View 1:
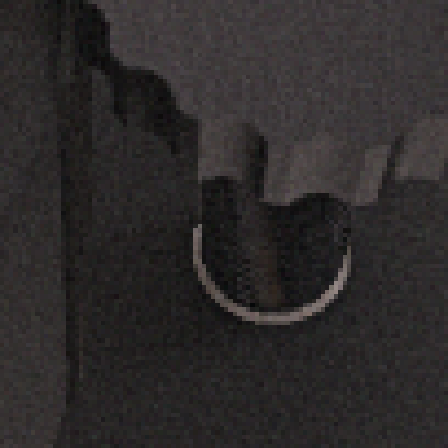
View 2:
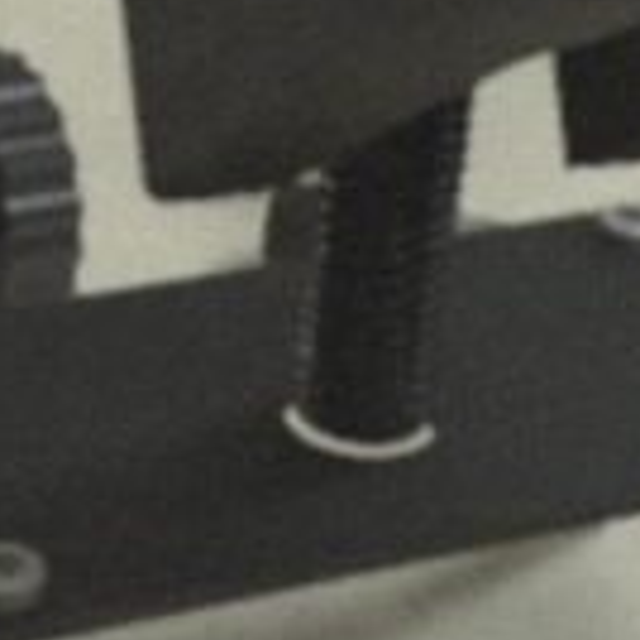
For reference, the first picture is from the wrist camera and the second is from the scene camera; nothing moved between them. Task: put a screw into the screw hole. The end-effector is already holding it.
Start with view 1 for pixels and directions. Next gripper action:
It's lined up and straight, so slide it straight in.
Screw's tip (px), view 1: [272, 247]
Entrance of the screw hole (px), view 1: [272, 246]
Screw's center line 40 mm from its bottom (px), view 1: [305, 22]
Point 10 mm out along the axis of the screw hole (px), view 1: [278, 201]
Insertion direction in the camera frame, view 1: [0.00, 0.41, 0.91]
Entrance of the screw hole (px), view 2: [360, 413]
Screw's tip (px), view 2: [360, 412]
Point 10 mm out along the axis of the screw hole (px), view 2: [373, 308]
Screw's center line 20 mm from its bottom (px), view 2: [388, 198]
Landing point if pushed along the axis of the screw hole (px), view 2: [360, 414]
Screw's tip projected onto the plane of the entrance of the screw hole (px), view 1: [272, 247]
